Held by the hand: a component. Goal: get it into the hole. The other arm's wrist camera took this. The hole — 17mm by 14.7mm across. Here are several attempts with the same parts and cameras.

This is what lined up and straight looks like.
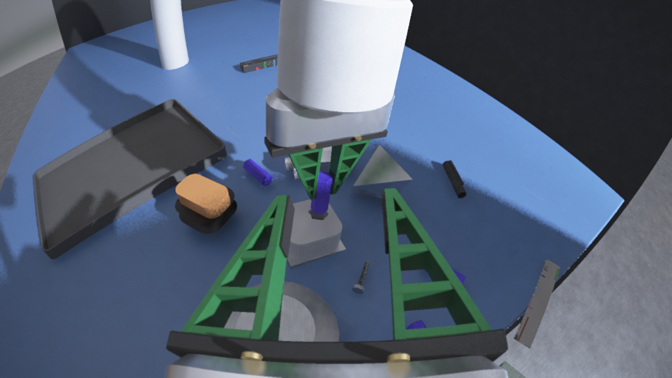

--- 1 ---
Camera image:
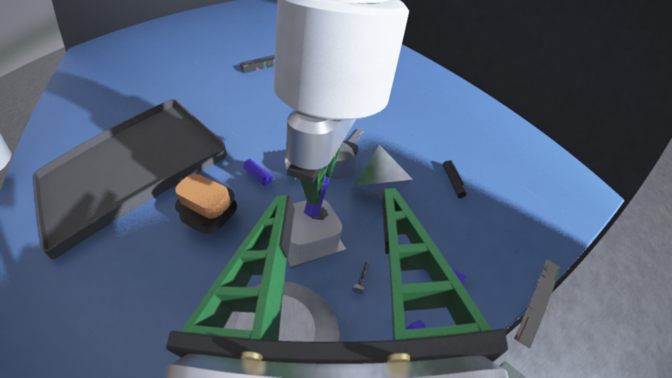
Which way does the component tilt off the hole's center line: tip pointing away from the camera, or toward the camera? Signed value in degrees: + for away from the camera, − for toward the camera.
-4

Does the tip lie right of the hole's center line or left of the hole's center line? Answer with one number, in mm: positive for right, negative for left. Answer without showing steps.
-6.0

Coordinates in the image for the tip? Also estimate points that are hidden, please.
[311, 212]

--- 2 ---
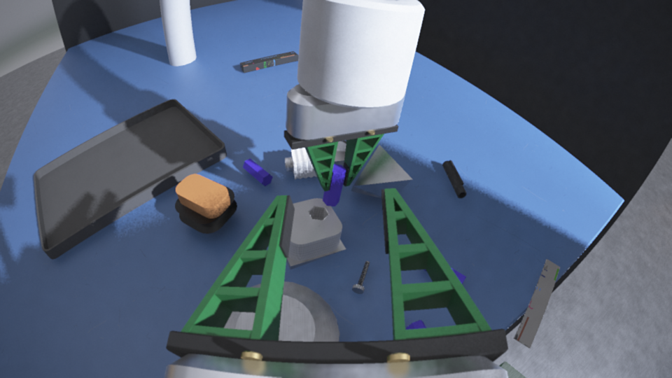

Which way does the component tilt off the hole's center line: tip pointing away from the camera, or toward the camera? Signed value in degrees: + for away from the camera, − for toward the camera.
-4

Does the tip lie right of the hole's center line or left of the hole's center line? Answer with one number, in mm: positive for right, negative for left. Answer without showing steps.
8.9

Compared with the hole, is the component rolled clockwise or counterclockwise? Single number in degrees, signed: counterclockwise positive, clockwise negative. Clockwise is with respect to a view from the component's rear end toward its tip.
6

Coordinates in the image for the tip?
[330, 201]

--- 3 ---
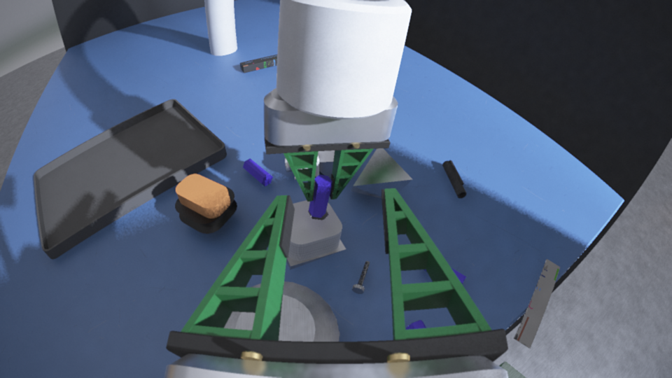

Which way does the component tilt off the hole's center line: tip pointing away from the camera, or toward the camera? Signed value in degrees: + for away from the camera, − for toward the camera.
0

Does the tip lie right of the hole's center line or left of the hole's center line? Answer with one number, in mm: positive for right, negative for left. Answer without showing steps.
-1.5

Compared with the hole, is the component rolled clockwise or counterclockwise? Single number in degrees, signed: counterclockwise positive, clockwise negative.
3

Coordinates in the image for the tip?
[317, 212]

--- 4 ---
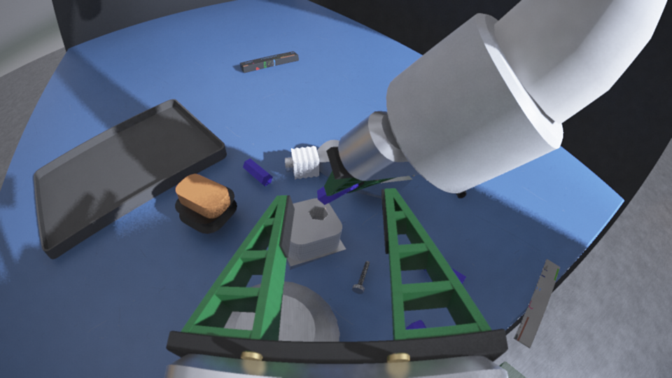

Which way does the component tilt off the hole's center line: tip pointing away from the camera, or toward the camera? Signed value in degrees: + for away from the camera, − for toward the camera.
20

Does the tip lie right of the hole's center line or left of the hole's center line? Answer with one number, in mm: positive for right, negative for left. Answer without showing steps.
2.6

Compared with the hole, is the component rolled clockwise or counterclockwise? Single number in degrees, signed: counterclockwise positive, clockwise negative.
-14

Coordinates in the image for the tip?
[323, 196]

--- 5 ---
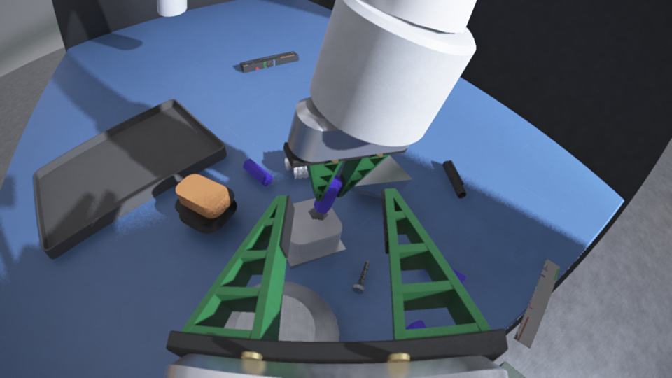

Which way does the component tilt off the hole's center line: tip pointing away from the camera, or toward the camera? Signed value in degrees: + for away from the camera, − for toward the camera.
9

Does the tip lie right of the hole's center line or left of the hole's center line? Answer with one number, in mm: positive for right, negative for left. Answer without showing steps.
2.0

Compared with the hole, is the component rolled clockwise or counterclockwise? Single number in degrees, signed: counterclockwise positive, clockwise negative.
0

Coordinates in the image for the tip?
[321, 207]

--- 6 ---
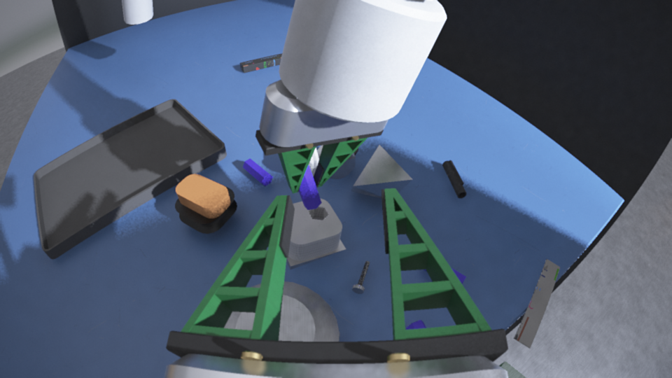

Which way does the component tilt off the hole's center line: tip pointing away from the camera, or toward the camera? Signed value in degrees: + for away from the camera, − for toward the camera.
-10

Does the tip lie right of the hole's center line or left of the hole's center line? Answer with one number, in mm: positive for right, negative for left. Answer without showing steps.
-5.2

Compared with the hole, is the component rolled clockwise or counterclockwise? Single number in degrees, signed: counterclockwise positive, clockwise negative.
1

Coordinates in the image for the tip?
[313, 205]
